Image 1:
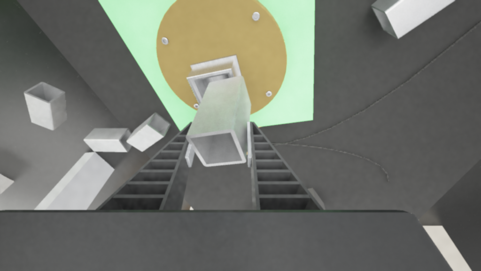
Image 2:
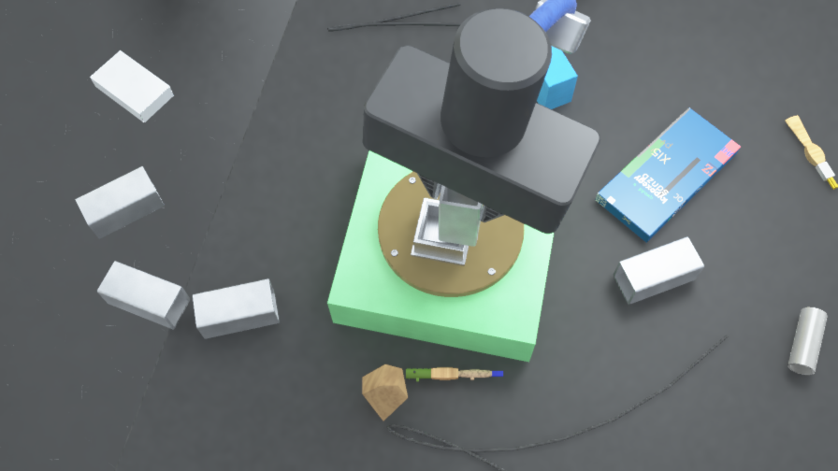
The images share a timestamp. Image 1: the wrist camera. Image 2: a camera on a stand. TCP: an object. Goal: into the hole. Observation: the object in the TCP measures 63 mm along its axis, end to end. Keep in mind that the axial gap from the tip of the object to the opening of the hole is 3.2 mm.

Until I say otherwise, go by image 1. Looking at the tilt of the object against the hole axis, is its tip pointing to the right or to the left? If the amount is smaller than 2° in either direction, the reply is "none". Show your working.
Tip at (230, 94)
50 mm back along its center line: (220, 135)
If it were straight, that would be at (220, 135)
The difference has a component of 0.0 px to the right
At about 1.51 px/mm, that's 0.0 / 1.51 = 0.0 mm
Its rear end leans asin(0.0 / 50) = 0° that way
Answer: none
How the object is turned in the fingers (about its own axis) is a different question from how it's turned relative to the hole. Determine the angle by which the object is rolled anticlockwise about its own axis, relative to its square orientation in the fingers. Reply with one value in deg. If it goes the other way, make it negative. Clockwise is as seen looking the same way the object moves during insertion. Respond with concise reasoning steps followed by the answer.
Across its tip, its midline runs from (214, 98) to (247, 91)
Square in the fingers, that would run from (213, 94) to (248, 95)
So it's rolled about 16° anticlockwise
Answer: 16
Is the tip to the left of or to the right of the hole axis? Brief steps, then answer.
Tip at (230, 94), hole at (216, 94)
Gap along the axis ≈ 3.2 mm
Pushed straight in, it lands at (231, 92)
Its miss has a component of 13.8 px to the right
Scale that way ≈ 1.16 px/mm
Offset = 13.8 / 1.16 = 11.9 mm
Answer: Right
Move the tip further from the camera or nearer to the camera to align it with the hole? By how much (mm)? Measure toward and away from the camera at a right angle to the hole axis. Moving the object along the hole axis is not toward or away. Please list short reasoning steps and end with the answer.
Image 1: tip at (230, 94), hole at (216, 94)
Image 2: tip at (460, 226), hole at (443, 223)
Let g be the gap along the axis, d the offset away from image 1's camera, and s the offset to the right in image 1
s ≈ 12.0 mm
In image 1 it looks -3.9 mm out along the axis: 0.56 g + 0.83 d - 0.05 s = -3.9
In image 2 it looks -1.6 mm out along the axis: 0.44 g - 0.67 d - 0.6 s = -1.6
Solving: g = 3.3 mm, d = -6.2 mm
Answer: 6.2 mm further
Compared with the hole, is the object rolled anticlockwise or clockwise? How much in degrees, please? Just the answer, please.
1° anticlockwise
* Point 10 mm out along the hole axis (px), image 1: (214, 100)
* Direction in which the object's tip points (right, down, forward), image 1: [0.09, -0.69, 0.72]
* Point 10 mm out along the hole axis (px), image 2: (443, 218)
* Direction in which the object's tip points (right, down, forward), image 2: [0.01, 0.43, 0.90]
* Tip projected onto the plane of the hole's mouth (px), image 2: (459, 228)
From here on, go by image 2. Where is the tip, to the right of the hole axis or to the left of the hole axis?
Right
